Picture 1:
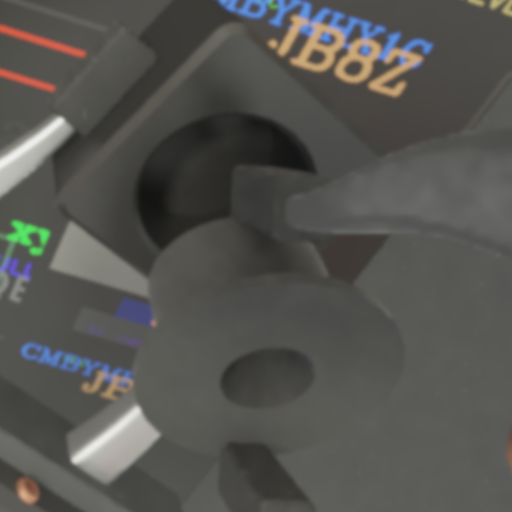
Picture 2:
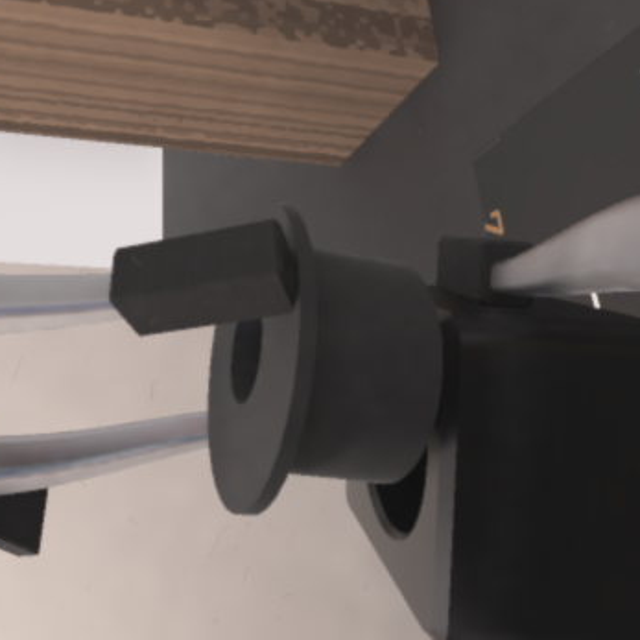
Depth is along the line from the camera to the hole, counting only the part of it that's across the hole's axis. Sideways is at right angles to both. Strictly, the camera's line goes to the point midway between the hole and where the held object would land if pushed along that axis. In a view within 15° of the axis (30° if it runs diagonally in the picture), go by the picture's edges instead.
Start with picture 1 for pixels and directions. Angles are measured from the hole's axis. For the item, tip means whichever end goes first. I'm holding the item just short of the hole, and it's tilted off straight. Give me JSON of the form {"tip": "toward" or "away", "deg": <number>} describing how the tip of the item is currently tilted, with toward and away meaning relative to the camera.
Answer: {"tip": "toward", "deg": 9}

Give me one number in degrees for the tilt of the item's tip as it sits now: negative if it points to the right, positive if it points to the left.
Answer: -5°

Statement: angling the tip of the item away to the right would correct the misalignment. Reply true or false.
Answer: false

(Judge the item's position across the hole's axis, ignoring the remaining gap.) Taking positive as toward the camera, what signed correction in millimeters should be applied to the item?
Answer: +13.2 mm

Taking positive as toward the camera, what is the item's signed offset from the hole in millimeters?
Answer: -13.2 mm

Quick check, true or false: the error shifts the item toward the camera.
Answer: False
